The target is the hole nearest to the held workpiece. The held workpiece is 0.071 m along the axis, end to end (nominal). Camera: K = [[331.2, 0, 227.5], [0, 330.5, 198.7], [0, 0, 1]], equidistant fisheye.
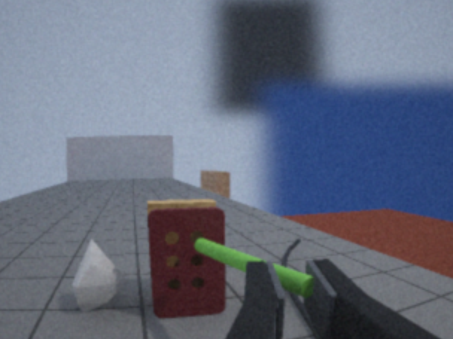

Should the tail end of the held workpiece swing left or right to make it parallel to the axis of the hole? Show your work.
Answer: Leading end at [200, 245]
50 mm back along its center line: [264, 270]
If it were straight, that would be at [225, 283]
The difference has a component of 41.3 px right
At about 3.06 px/mm, that's 41.3 / 3.06 = 13.5 mm
Its tail end leans asin(13.5 / 50) = 16° that way, so its leading end points left
=> left

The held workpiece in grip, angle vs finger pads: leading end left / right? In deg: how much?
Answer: left, 29°

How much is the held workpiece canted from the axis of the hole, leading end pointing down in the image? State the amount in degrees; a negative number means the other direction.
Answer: +3

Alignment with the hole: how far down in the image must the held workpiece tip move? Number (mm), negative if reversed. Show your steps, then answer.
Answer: Leading end at [200, 245], hole at [196, 237]
Gap along the axis ≈ 12.7 mm
Pushed straight in, it lands at [196, 238]
Its miss has a component of 1.1 px down in the image
Scale that way ≈ 1.99 px/mm
Offset = 1.1 / 1.99 = 0.6 mm
=> -0.6

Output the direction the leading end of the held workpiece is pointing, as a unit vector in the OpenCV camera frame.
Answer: [-0.48, -0.05, 0.87]

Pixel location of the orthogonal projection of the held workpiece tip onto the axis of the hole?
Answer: [200, 243]
